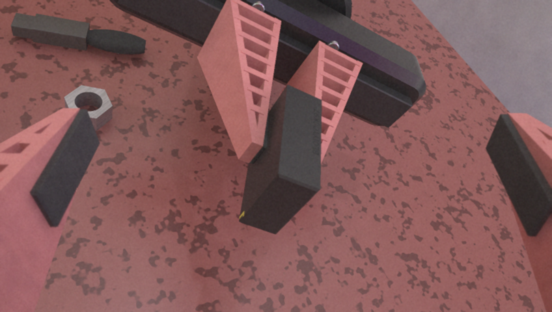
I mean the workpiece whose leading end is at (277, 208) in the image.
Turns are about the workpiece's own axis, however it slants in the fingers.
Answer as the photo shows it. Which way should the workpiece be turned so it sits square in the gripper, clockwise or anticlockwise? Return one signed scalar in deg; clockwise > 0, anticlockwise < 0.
3
